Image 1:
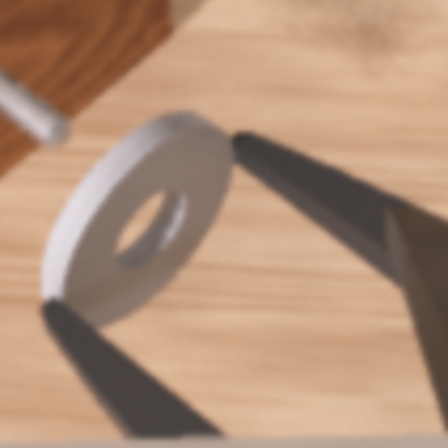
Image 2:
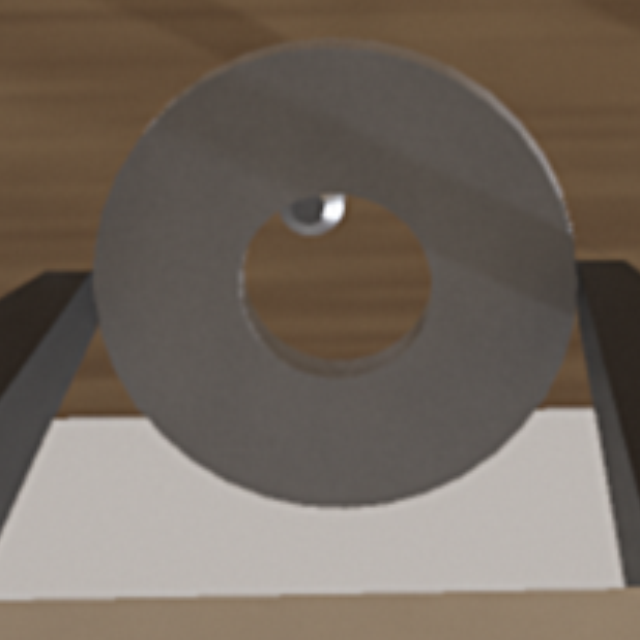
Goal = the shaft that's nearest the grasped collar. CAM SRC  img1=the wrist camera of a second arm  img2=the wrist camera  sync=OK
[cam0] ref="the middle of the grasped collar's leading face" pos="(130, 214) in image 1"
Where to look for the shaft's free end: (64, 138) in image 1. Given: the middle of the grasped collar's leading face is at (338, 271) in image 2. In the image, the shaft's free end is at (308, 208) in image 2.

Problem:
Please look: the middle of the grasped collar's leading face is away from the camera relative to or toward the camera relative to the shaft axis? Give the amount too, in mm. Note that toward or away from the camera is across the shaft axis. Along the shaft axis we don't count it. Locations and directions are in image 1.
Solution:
toward, 2 mm
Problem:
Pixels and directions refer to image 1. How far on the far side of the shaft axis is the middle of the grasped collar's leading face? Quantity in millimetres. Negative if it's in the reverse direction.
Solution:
-2
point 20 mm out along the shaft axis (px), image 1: (144, 200)
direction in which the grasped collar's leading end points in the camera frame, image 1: [-0.74, -0.58, 0.35]
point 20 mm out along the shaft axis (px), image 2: (293, 264)
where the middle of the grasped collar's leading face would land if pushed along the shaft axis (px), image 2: (349, 213)
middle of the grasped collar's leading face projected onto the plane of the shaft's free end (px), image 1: (47, 150)
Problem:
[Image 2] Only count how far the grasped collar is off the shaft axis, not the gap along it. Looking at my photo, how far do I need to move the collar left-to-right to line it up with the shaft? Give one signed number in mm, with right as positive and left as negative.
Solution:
-4 mm
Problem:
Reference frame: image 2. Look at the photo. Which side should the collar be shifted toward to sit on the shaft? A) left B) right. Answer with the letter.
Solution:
A
